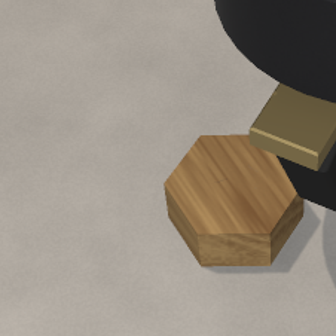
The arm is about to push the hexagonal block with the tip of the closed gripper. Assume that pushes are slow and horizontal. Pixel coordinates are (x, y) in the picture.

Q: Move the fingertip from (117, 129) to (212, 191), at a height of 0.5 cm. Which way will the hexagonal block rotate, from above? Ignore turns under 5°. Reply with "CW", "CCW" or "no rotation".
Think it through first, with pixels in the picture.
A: In the picture, it goes mostly right.
The center of mass is at (235, 200). Projected to the push's height, it's at (235, 206).
The push's line passes through the center of mass.
Pushing right, through the center of mass, slides it with almost no turn.
Answer: no rotation
